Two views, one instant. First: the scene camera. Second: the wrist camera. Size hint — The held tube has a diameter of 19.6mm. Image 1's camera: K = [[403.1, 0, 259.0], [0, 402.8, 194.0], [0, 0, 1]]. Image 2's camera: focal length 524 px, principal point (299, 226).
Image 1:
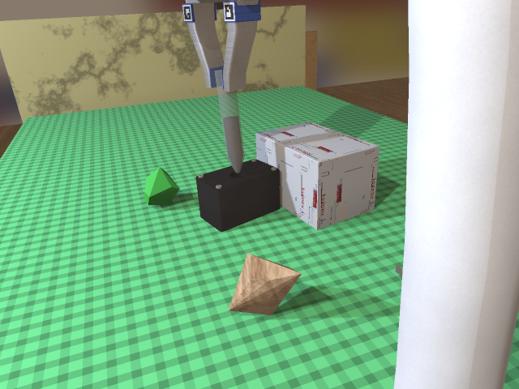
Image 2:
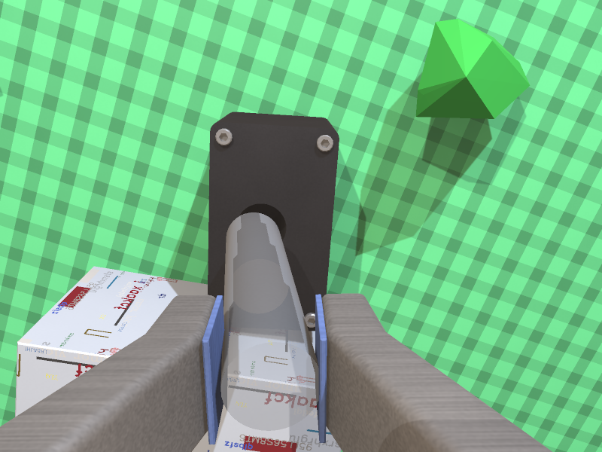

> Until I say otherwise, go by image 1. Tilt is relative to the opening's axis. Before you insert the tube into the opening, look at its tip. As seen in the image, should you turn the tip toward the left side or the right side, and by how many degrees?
The left side, 3.5 degrees
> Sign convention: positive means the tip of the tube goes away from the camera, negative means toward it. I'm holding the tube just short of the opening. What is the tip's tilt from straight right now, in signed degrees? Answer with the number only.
-5.2
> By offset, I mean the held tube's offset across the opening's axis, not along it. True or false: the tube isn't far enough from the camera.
True
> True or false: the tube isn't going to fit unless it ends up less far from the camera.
False
